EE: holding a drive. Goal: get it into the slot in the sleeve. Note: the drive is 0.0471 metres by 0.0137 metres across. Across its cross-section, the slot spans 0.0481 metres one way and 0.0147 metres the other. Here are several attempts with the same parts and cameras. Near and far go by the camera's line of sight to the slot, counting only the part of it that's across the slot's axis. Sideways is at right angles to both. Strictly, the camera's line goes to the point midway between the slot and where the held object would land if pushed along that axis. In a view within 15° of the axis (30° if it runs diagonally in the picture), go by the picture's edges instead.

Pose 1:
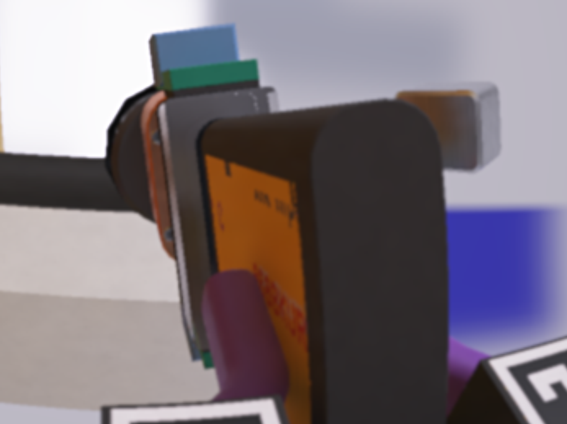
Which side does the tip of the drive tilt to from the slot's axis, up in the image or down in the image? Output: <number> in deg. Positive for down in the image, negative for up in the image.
0
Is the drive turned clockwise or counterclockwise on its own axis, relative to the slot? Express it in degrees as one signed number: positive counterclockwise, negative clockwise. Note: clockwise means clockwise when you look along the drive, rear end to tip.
0
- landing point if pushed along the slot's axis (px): (236, 220)

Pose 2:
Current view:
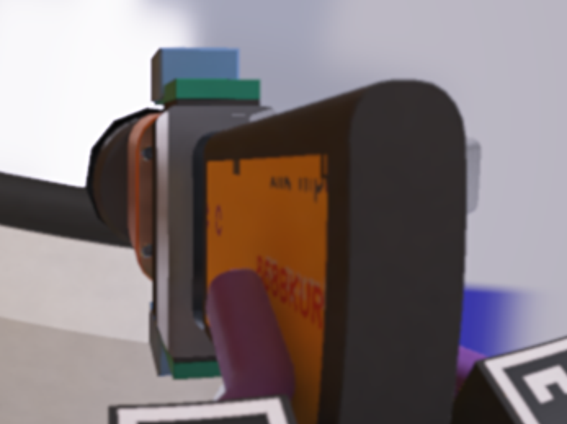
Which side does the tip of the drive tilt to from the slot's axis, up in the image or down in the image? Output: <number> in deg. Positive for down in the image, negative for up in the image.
0
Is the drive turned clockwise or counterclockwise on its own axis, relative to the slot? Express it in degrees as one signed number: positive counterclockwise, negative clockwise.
0
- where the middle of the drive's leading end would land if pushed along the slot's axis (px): (223, 233)

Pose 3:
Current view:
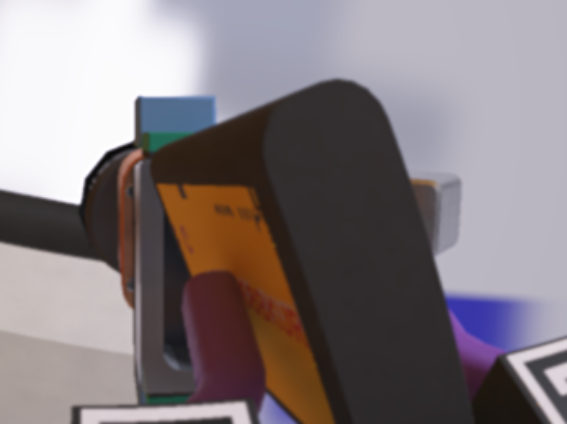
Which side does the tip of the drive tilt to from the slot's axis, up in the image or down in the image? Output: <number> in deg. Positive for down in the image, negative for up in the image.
0
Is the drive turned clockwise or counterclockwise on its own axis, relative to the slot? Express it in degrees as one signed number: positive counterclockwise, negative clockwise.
21
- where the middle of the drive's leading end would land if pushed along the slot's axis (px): (197, 236)

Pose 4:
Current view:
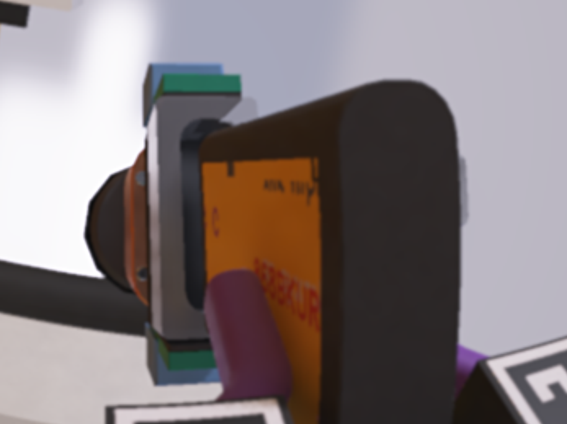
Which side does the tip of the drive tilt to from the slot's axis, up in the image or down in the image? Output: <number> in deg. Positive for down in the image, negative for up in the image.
-11
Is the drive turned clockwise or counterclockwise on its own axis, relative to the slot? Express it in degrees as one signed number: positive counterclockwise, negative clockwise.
2
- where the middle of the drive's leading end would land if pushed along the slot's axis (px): (219, 243)

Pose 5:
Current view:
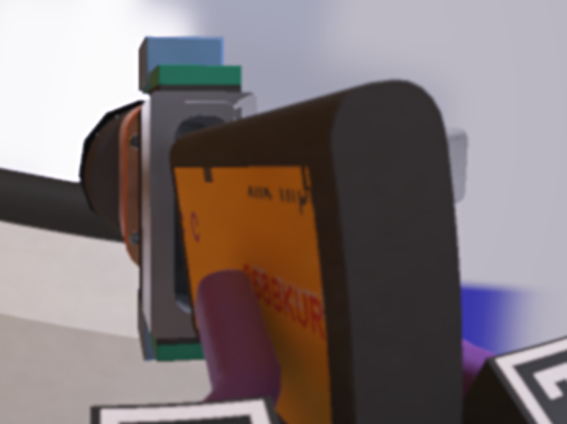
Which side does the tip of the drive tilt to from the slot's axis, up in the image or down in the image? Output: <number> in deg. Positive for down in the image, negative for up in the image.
0
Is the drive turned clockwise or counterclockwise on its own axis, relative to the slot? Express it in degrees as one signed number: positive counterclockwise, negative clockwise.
8
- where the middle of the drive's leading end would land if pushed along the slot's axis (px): (200, 232)

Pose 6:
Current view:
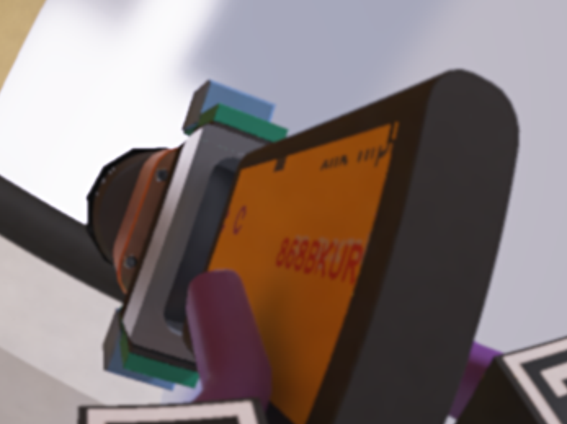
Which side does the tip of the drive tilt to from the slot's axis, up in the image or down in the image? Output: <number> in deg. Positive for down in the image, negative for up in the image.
0
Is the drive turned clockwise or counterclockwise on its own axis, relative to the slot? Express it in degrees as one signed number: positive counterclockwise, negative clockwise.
0
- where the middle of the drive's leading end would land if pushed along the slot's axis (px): (215, 248)

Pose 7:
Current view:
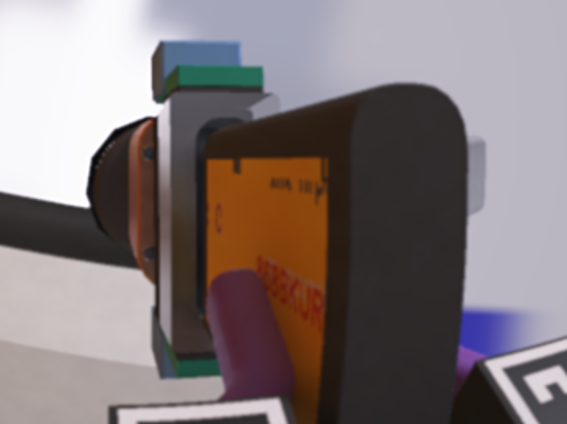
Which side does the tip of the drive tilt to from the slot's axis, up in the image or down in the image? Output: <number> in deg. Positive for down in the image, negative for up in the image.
-3
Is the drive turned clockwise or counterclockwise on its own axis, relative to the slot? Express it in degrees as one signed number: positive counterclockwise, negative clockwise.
0
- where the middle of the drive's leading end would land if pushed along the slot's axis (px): (227, 234)

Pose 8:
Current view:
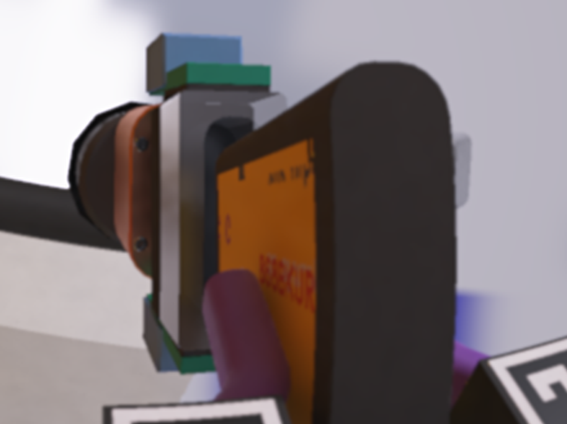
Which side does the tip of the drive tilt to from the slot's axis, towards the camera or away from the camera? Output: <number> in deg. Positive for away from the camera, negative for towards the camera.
8
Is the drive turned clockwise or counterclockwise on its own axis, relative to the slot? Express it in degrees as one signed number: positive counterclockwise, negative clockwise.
0
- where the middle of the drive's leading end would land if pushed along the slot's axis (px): (236, 248)
